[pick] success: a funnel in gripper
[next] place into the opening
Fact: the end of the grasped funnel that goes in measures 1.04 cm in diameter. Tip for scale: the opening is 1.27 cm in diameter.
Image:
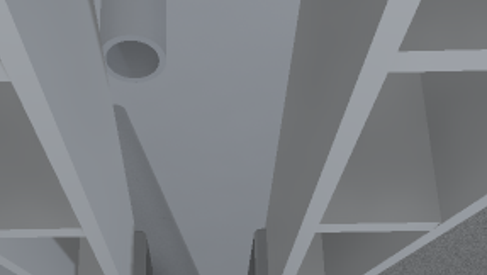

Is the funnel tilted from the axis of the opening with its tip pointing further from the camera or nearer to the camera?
Further

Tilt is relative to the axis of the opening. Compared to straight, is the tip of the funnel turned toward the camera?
No

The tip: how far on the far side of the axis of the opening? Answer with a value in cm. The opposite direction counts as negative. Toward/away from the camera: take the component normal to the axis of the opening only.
+0.18

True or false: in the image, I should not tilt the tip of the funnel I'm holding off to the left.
True

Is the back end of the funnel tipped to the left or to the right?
right

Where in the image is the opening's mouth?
[132, 60]

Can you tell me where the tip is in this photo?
[109, 117]

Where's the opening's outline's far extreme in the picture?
[131, 78]

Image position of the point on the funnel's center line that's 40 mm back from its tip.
[169, 264]

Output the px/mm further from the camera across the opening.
3.0

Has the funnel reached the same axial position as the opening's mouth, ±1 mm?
No

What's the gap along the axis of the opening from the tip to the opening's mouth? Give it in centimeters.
1.48 cm

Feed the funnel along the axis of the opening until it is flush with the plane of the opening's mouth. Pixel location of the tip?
[111, 63]

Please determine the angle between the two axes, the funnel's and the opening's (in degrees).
21 degrees
